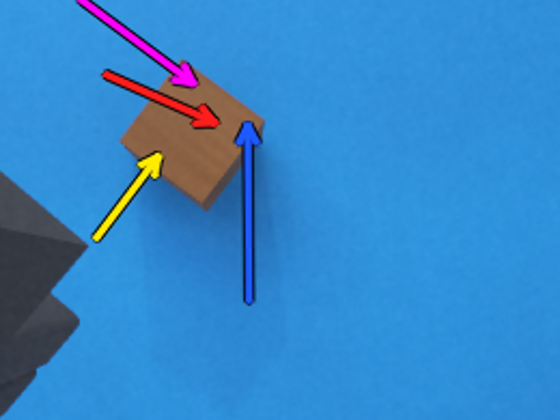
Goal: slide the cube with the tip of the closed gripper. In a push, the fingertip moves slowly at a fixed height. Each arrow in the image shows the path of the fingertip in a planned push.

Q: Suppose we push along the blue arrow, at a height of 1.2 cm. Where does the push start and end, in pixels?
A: From (249, 300) to (247, 125)

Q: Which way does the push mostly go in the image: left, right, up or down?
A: up

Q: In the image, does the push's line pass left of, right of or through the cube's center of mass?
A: Right of it

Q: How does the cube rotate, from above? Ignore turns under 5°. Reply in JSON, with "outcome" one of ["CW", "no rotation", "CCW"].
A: {"outcome": "CCW"}
